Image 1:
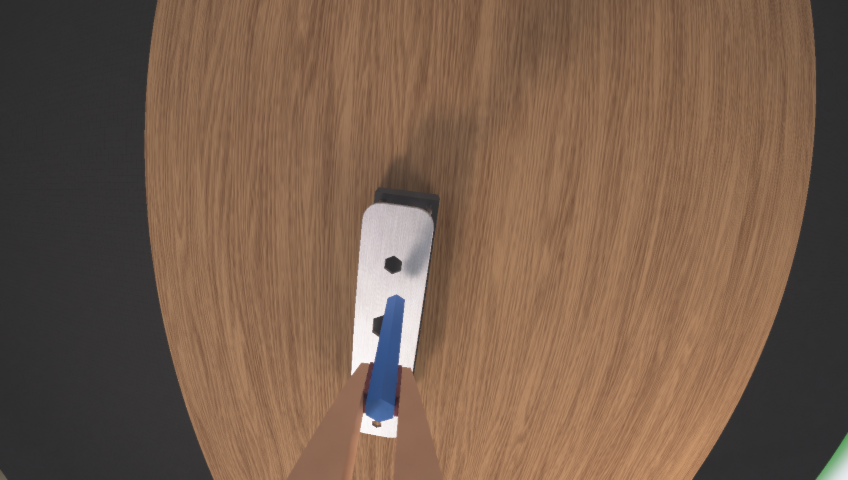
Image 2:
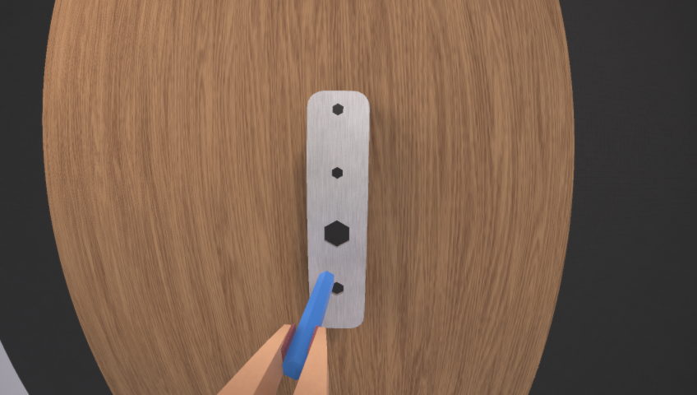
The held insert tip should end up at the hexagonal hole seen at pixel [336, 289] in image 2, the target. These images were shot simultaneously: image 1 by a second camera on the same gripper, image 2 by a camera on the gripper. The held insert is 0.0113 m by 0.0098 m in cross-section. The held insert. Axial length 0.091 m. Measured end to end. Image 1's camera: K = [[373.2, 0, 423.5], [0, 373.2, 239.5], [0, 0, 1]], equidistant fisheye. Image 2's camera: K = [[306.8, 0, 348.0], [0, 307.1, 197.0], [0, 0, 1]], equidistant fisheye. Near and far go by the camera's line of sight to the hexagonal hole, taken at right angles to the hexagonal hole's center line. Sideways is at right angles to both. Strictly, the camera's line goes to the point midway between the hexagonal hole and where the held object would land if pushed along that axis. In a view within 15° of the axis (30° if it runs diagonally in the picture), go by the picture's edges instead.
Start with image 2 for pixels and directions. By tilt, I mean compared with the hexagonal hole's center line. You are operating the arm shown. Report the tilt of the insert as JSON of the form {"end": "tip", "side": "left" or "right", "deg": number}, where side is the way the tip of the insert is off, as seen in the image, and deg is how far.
{"end": "tip", "side": "right", "deg": 5}
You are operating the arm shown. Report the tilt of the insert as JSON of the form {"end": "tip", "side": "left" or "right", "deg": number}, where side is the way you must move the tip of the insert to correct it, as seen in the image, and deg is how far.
{"end": "tip", "side": "left", "deg": 5}
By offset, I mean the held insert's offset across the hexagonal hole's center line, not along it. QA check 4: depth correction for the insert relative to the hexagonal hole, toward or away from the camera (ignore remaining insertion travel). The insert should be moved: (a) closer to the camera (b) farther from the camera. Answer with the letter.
b
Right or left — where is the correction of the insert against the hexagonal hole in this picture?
Right
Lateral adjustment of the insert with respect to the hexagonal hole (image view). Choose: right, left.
Right
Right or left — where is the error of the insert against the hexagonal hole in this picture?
Left
